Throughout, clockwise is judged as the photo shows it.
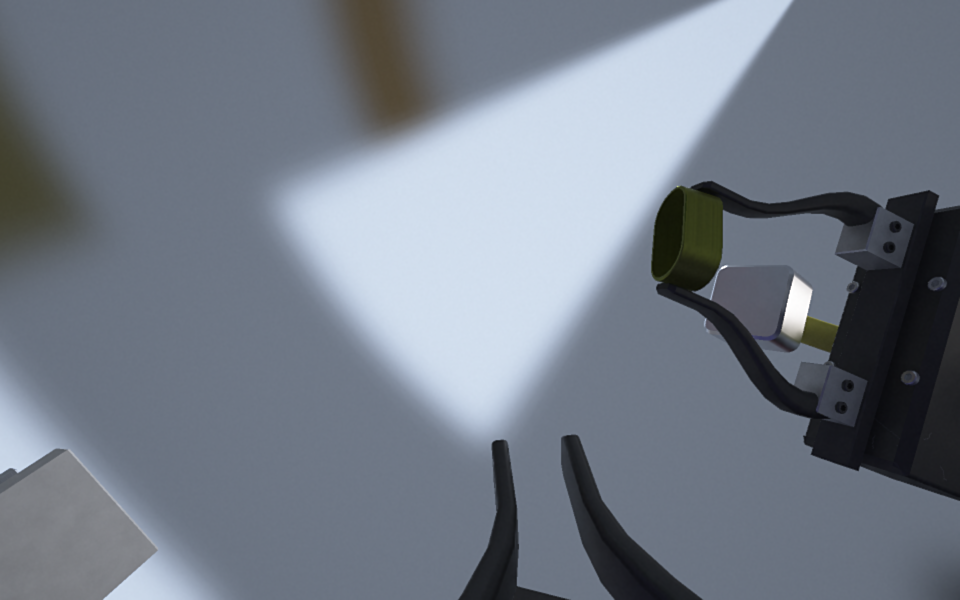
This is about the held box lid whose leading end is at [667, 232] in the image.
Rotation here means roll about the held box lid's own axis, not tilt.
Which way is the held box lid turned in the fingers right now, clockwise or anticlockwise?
anticlockwise

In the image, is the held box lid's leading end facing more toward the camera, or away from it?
toward
